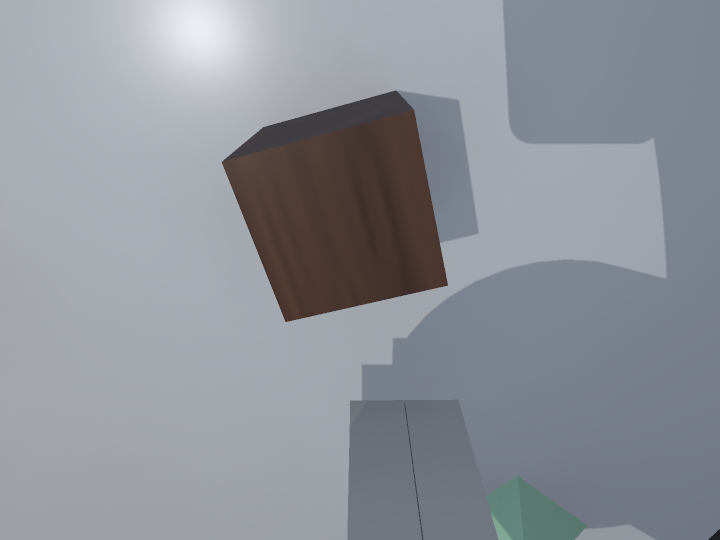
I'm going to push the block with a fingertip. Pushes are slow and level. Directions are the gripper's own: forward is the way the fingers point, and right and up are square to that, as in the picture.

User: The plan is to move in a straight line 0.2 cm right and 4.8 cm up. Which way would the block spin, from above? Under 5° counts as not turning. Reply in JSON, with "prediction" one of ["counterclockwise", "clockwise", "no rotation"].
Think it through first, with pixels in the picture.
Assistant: The push goes from (402, 418) to (420, 230).
In the picture, it goes mostly up.
The center of mass is at (345, 197). Projected to the push's height, it's at (343, 216).
The push's line passes right of the center of mass.
Pushing up, right of the center of mass, turns it counterclockwise.
Answer: {"prediction": "counterclockwise"}

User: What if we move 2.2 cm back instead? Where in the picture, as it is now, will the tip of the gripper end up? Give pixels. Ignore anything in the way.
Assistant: (412, 501)

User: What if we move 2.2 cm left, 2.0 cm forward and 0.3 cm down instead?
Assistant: (318, 374)
